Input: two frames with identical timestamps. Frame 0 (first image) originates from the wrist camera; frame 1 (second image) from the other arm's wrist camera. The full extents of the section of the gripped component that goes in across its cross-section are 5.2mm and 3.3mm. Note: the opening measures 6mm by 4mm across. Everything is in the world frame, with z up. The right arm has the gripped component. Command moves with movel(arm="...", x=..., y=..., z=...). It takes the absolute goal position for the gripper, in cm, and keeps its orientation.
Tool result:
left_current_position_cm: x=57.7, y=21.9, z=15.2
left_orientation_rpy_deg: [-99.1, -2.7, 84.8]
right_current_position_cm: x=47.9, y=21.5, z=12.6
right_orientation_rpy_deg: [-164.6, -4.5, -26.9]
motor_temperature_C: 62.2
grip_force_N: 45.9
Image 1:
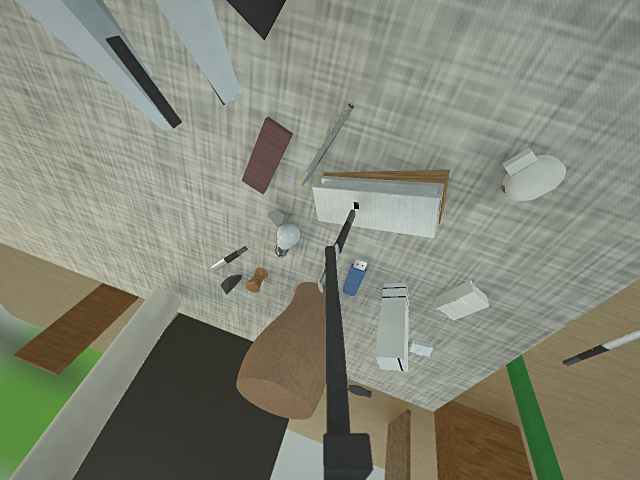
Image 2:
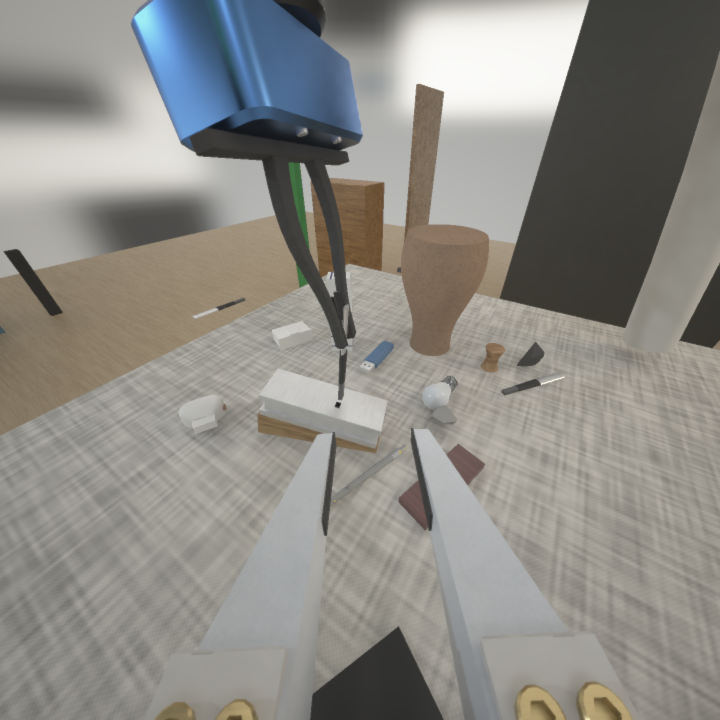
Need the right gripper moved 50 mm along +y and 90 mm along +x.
movel(arm="right", x=56.9, y=26.5, z=12.6)
